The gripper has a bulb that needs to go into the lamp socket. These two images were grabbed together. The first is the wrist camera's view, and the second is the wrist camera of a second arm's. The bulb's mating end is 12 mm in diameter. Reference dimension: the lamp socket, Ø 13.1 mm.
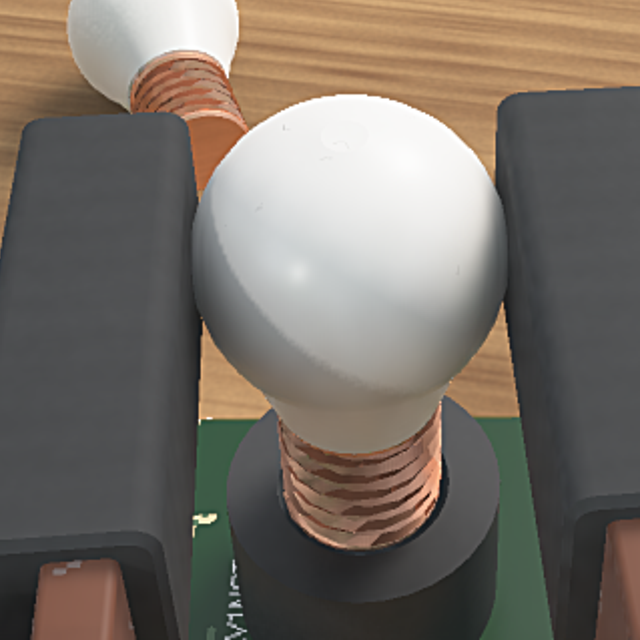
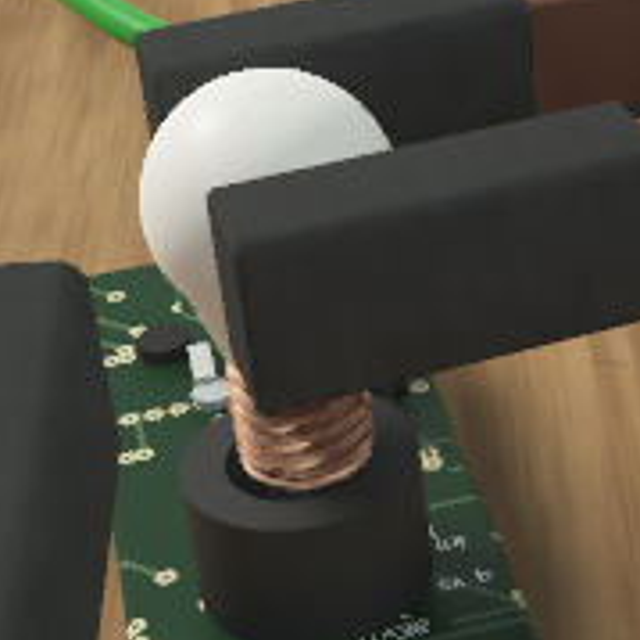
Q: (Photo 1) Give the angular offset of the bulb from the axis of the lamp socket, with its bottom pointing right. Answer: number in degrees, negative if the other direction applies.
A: 0

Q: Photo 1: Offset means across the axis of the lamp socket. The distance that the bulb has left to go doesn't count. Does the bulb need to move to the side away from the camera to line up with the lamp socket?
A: Yes

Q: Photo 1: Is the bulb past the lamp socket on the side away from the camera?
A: No

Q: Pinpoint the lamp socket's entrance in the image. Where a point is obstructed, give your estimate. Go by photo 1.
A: [363, 481]

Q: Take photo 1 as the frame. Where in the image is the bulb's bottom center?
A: [363, 488]

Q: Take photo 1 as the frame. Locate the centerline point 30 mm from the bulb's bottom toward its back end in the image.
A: [348, 201]

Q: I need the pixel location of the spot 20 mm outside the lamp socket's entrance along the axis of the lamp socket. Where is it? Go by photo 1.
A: [354, 301]

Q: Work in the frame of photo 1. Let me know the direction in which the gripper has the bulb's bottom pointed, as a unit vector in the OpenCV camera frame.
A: [-0.01, 0.78, 0.63]

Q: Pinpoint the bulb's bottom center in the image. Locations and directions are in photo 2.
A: [308, 452]

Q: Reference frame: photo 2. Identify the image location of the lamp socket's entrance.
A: [299, 455]

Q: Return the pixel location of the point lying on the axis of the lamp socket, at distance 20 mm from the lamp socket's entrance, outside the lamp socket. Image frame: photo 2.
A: [270, 256]

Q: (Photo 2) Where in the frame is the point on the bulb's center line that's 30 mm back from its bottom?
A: [263, 145]

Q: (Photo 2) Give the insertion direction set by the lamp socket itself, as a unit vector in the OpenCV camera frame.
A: [0.05, 0.88, 0.48]

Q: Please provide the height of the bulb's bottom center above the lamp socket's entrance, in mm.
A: 0.2 mm

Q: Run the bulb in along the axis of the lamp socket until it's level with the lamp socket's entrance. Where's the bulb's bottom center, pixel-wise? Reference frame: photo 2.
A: [308, 453]

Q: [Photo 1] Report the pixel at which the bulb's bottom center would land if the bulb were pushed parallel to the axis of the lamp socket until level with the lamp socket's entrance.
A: [363, 489]
